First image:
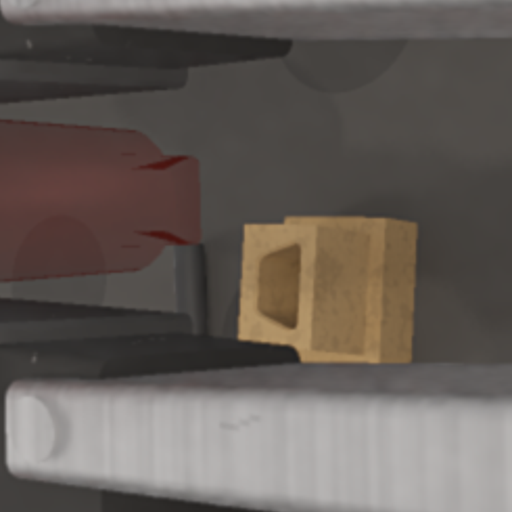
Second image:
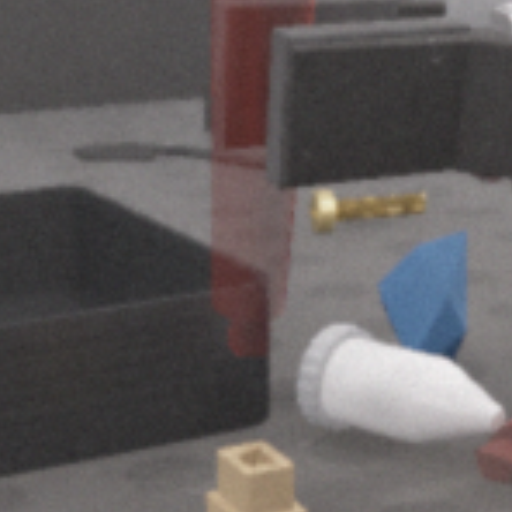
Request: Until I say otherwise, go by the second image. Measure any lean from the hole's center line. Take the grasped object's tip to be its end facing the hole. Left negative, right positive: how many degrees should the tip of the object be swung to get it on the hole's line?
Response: 4°
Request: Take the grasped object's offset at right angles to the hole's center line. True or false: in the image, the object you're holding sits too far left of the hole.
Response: True
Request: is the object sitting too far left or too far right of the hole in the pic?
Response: too far left
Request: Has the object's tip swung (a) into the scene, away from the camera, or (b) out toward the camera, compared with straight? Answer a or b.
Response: a
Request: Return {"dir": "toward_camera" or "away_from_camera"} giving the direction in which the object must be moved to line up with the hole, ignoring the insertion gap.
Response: {"dir": "toward_camera"}
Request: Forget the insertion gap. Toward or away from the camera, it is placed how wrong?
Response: Too far away from the camera
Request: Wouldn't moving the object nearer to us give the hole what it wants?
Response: Yes
